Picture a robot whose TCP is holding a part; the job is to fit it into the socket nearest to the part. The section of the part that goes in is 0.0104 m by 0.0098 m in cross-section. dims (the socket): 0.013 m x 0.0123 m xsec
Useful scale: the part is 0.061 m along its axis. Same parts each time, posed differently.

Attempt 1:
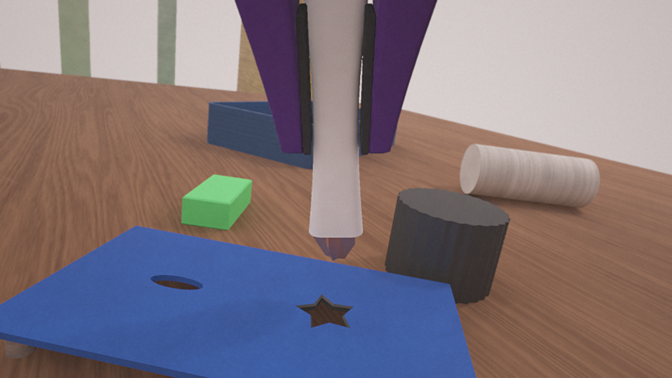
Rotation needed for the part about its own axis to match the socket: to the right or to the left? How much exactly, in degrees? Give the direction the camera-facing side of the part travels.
8° left
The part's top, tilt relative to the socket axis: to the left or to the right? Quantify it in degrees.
7° left
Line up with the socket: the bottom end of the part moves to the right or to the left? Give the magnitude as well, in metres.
0.0002 m left
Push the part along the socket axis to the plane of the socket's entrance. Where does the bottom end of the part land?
[329, 297]

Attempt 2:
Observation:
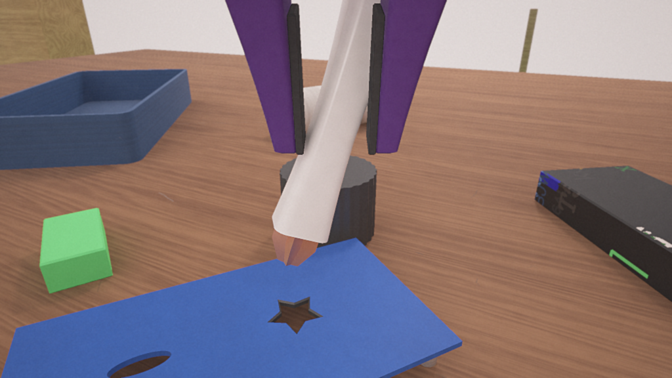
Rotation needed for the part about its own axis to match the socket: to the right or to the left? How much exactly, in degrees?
15° right
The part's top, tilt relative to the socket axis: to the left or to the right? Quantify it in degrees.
20° right
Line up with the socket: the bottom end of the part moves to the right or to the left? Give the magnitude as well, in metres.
0.0010 m right
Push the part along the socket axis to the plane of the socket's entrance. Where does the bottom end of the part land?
[292, 327]

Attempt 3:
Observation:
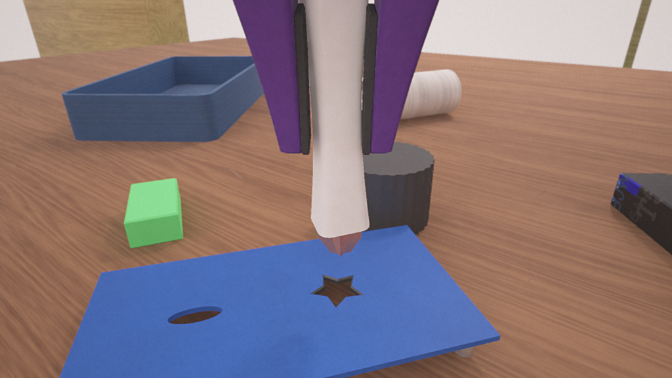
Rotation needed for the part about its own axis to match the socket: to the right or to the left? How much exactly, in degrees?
2° left
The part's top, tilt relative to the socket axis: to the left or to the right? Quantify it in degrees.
1° left
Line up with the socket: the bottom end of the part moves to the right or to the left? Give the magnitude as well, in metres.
0.0010 m left
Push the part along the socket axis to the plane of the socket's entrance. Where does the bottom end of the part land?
[340, 300]

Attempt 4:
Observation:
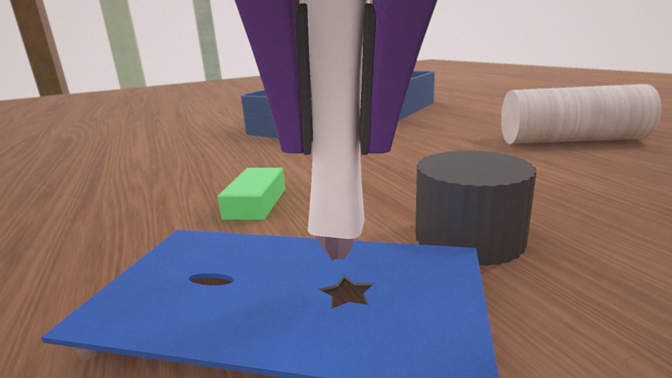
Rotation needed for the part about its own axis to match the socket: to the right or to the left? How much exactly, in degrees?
2° left
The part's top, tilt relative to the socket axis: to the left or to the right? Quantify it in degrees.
3° right
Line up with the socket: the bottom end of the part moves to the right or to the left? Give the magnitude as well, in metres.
0.0021 m right
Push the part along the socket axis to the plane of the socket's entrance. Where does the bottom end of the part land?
[338, 287]
